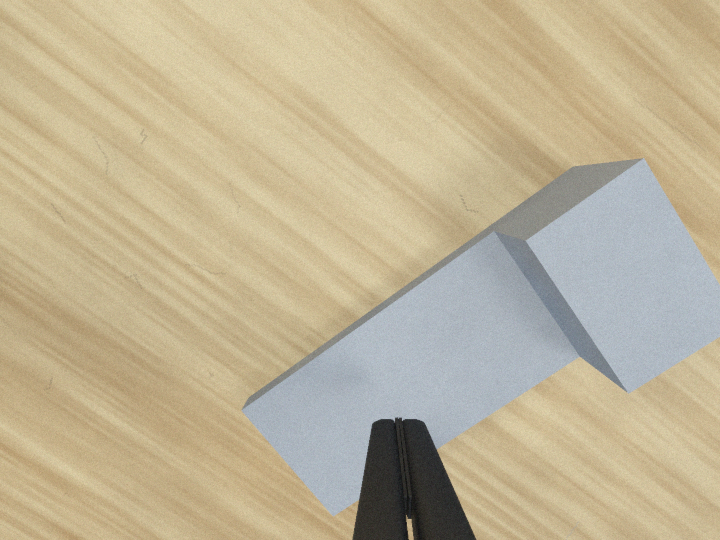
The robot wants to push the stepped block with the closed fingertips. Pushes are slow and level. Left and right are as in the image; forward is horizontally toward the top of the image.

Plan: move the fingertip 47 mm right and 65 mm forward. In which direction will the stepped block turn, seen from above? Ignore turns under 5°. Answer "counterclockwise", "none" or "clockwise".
clockwise

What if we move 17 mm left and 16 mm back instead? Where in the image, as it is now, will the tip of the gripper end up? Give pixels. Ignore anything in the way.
(342, 474)

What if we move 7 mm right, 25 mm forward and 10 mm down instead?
(419, 335)

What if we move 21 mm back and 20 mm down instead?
(392, 449)

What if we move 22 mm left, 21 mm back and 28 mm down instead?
(333, 434)

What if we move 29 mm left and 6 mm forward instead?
(300, 409)
